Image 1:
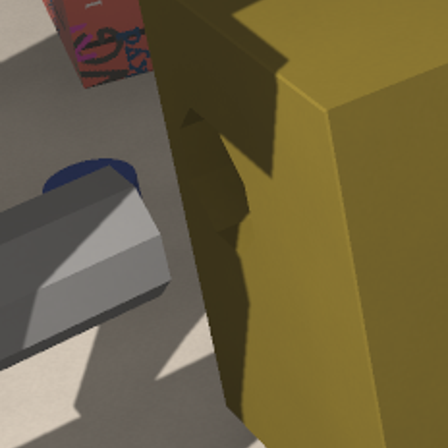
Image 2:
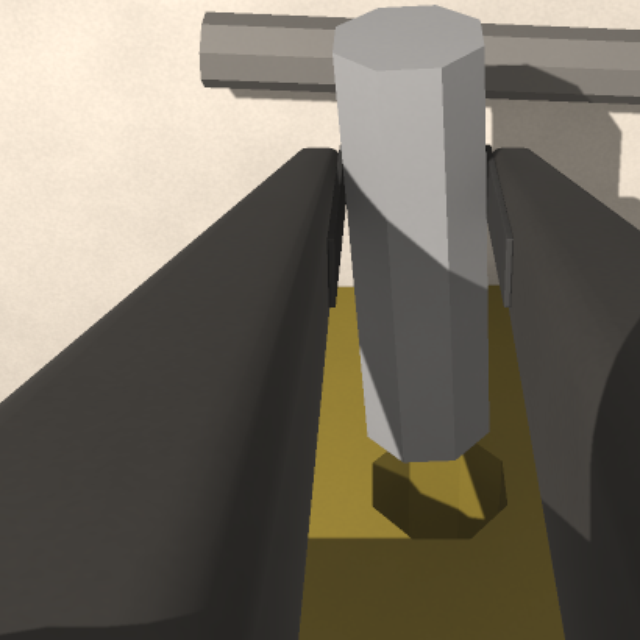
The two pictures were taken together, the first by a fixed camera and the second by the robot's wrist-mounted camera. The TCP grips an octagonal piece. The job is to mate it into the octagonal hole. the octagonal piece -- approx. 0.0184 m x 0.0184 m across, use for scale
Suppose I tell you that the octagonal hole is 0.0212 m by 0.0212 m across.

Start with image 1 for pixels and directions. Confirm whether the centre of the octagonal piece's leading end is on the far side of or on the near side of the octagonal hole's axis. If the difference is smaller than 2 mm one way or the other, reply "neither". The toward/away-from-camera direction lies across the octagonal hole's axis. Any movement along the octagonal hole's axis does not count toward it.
neither

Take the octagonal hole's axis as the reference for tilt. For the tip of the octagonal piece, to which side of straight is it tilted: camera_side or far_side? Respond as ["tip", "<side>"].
["tip", "far_side"]

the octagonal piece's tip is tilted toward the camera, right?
no

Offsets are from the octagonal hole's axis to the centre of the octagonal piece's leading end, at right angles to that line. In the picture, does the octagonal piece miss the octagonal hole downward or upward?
It misses downward in the picture.

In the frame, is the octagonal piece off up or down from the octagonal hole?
down
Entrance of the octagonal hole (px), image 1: (216, 182)
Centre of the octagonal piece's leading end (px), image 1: (135, 230)
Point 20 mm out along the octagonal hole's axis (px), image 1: (86, 234)
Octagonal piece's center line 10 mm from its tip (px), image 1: (70, 260)
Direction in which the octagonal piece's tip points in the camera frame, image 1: [0.78, -0.37, 0.50]
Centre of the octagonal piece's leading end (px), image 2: (427, 415)
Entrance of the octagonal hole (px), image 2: (438, 483)
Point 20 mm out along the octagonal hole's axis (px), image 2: (441, 392)
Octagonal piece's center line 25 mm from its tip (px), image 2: (421, 287)
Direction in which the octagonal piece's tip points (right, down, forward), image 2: [0.05, 0.86, 0.50]
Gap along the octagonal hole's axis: 13.8 mm
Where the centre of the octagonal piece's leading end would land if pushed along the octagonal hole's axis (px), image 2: (426, 477)
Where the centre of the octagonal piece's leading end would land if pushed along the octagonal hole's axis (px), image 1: (223, 195)
